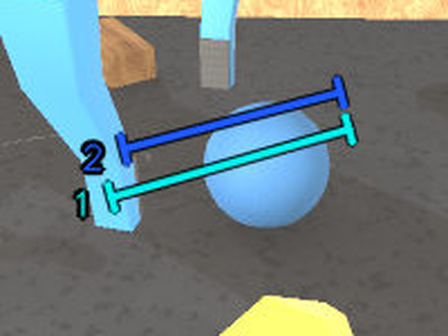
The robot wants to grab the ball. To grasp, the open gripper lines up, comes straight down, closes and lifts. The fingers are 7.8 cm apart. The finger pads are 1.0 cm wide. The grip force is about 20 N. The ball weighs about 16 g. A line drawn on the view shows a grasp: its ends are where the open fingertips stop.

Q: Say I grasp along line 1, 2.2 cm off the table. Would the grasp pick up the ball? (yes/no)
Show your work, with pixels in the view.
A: Open fingertips: (111, 197) and (348, 129)
Way in: clear.
The fingers overlap it by 1.5 cm from their tips.
Width at the pads: 3.6 cm
Once gripped, the pads press on it about 10° from head-on.
Weight: about 16 g
Center of mass: (266, 165), 0.1 cm horizontally from the middle of where it's gripped
The pads can hold that.
Answer: yes
